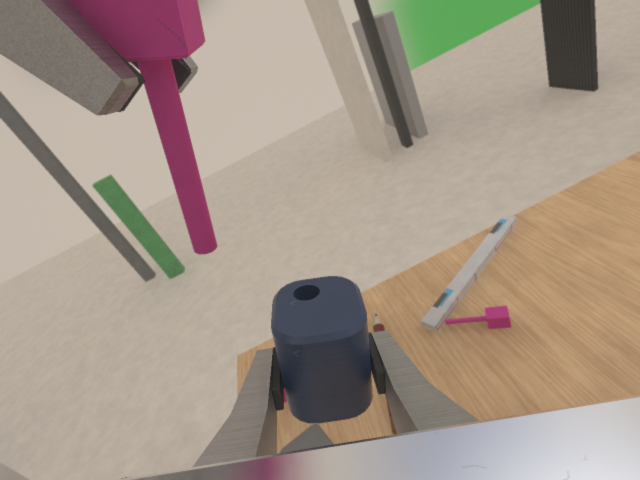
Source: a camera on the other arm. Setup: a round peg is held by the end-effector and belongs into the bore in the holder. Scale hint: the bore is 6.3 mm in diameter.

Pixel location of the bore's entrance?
(306, 292)
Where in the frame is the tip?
(205, 247)
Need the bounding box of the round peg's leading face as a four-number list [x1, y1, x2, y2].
[193, 240, 217, 254]
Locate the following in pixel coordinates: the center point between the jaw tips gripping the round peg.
(159, 90)
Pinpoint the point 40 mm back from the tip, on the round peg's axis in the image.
(149, 44)
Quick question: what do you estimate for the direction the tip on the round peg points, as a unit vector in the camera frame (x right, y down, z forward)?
[0.04, 0.81, 0.58]
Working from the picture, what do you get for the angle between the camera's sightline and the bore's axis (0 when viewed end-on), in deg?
55.7°
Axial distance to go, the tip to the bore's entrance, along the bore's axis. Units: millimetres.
14 mm
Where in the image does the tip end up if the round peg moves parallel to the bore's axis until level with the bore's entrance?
(220, 300)
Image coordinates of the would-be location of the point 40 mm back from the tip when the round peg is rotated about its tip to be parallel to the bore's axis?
(146, 43)
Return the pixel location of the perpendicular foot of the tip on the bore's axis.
(297, 238)
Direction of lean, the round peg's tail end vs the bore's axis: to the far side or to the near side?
Near side
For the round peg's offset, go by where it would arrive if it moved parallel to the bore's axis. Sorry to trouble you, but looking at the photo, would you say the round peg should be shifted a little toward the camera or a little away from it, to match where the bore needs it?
toward
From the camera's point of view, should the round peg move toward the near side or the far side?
Toward the near side.
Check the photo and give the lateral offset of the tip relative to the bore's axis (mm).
21 mm
